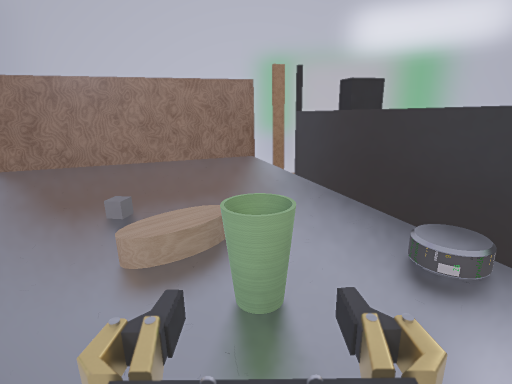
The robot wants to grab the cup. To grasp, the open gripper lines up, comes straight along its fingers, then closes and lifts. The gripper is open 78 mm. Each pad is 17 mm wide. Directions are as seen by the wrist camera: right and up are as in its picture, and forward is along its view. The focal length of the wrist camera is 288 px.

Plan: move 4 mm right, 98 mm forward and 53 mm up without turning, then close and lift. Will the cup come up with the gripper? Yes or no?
No
